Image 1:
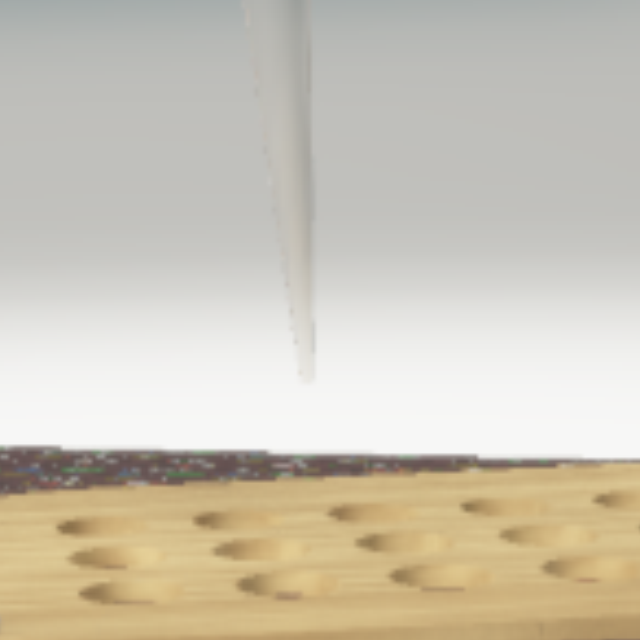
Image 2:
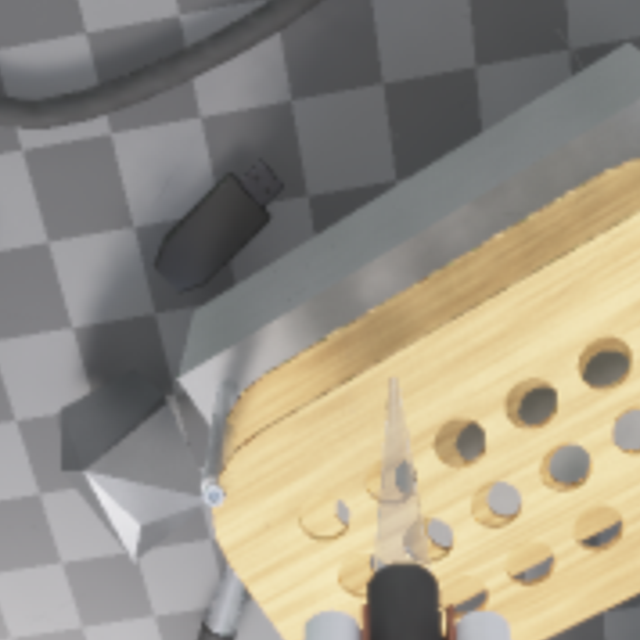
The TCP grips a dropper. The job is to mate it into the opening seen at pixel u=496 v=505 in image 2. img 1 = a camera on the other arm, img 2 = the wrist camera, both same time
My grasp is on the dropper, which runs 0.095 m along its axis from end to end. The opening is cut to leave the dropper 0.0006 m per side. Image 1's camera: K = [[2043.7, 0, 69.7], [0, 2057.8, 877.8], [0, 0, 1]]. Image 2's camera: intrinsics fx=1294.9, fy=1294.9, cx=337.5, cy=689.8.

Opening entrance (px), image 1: (405, 542)
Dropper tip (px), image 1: (307, 381)
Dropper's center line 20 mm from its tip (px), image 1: (292, 195)
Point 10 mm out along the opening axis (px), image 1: (408, 438)
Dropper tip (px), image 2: (393, 381)
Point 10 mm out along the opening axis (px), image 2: (503, 529)
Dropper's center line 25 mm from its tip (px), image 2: (397, 470)
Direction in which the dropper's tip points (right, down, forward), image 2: [0.01, -0.71, 0.71]
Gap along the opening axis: 1.07 cm
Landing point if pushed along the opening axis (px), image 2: (390, 359)
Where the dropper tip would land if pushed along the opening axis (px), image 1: (306, 478)
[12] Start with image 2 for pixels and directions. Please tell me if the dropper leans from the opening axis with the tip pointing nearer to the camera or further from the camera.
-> Nearer
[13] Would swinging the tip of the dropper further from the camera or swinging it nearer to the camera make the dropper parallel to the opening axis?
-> Further
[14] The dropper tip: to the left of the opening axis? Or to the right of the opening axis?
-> Left
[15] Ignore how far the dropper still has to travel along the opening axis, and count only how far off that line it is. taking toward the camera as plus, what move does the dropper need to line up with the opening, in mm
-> -31.7 mm
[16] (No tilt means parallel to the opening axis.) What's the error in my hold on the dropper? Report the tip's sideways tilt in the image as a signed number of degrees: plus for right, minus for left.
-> 4°
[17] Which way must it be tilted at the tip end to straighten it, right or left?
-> left
